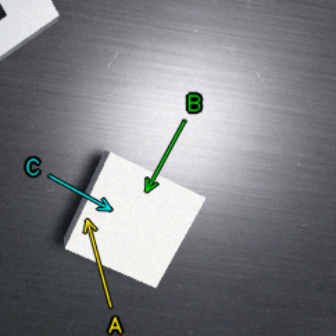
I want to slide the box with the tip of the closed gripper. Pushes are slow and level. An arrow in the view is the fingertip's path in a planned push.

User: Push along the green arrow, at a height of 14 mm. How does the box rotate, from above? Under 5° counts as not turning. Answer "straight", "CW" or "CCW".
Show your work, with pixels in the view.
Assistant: The push goes from (184, 121) to (146, 190).
In the view, it goes mostly down.
The center of mass is at (130, 219).
The push's line passes through the center of mass.
Pushing down, through the center of mass, slides it with almost no turn.
Answer: straight
